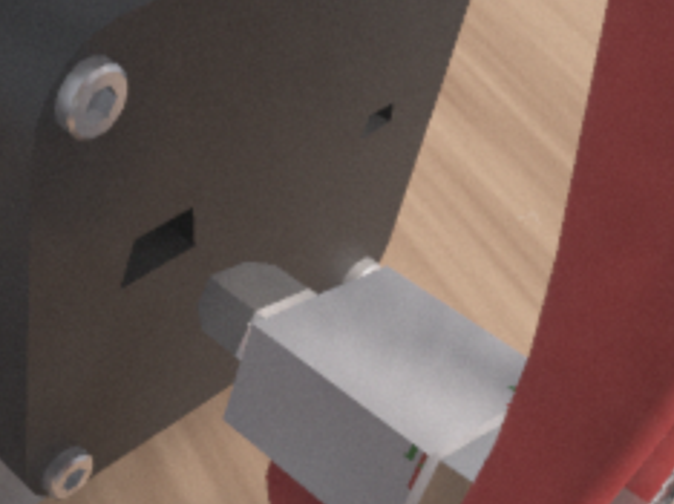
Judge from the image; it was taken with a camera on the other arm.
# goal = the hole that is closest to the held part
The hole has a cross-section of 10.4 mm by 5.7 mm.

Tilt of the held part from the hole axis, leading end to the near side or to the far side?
far side

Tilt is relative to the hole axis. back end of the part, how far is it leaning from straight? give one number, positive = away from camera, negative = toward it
-3°

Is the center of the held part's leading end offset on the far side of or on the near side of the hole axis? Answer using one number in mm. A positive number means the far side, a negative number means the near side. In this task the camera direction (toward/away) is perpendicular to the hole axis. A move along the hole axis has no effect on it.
-1

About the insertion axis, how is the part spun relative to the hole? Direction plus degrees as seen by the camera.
CW 10°

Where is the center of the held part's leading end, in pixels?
(224, 283)

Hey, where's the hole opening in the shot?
(160, 245)

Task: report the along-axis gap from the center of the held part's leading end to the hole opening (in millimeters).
9 mm

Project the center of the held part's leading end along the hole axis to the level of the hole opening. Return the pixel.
(160, 234)
